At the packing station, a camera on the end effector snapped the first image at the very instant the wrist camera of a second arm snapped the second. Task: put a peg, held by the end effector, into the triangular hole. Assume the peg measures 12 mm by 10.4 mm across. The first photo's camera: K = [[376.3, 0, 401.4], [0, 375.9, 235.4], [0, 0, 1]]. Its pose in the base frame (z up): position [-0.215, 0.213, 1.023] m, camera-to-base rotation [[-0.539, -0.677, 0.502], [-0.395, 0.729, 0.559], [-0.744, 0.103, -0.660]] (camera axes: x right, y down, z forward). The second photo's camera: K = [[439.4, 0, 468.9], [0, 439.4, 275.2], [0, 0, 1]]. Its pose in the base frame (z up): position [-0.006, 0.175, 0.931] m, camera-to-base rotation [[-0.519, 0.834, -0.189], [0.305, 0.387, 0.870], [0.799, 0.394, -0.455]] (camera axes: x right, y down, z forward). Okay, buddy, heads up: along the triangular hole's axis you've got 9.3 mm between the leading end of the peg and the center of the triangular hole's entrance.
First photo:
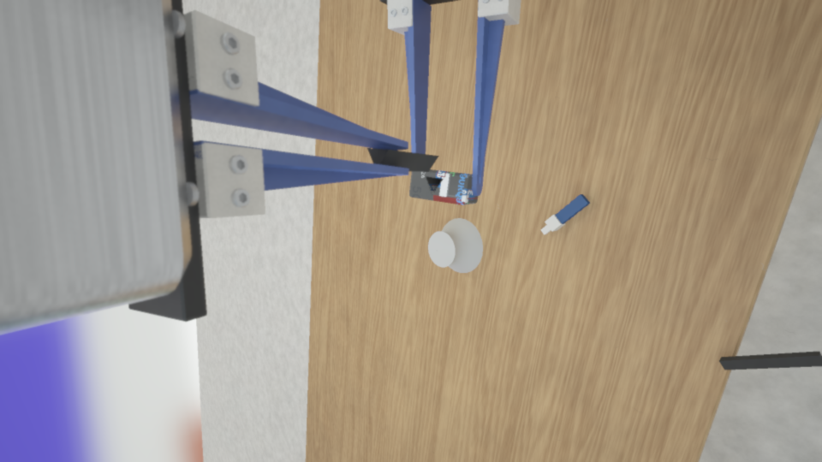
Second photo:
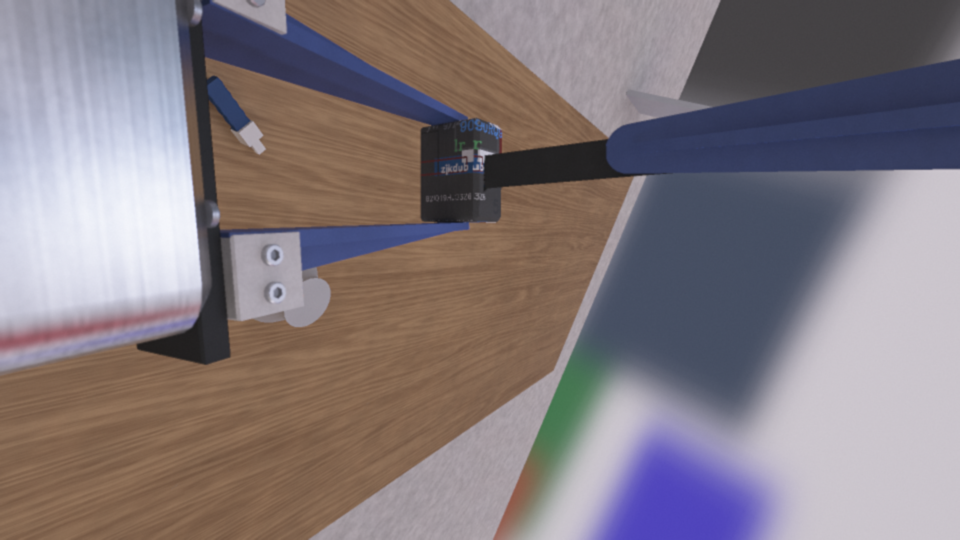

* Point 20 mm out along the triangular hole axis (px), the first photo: (421, 182)
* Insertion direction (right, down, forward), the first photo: [0.46, -0.11, 0.88]
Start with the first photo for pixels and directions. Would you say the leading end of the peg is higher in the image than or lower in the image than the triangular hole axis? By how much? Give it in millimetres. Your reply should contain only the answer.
14.0 mm higher
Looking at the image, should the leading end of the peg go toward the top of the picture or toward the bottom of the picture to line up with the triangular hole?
Down
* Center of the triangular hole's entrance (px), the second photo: (489, 177)
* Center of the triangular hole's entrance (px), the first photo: (433, 183)
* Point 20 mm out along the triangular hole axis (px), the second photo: (532, 173)
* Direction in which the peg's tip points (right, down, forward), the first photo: [0.45, -0.14, 0.88]
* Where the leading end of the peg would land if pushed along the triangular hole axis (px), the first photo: (435, 161)
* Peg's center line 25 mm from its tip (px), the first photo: (412, 159)
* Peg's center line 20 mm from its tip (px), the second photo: (539, 167)
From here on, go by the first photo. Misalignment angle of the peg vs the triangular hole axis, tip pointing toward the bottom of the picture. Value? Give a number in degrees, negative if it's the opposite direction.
-2
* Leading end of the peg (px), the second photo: (489, 173)
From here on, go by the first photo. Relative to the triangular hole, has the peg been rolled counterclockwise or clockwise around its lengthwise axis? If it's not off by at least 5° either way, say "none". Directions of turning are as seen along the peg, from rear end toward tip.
none
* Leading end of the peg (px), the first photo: (429, 160)
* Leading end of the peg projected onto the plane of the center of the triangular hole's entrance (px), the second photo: (469, 174)
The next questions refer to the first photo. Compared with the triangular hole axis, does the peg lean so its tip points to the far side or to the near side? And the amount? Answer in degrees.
1° to the far side
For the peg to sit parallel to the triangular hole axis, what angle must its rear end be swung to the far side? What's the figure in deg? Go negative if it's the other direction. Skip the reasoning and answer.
1
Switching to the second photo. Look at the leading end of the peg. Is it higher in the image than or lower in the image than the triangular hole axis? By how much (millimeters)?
1.5 mm higher
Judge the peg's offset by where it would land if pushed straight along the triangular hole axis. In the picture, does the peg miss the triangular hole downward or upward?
It misses upward in the picture.
